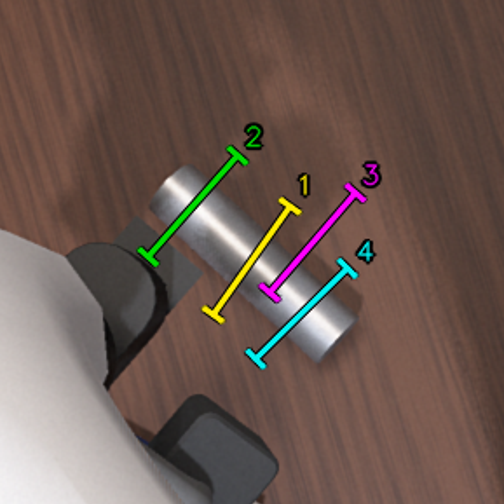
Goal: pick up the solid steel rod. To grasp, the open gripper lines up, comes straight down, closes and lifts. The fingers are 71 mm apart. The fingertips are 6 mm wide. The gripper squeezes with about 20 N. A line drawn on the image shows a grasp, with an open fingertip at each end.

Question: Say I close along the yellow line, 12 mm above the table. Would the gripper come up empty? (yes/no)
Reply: no
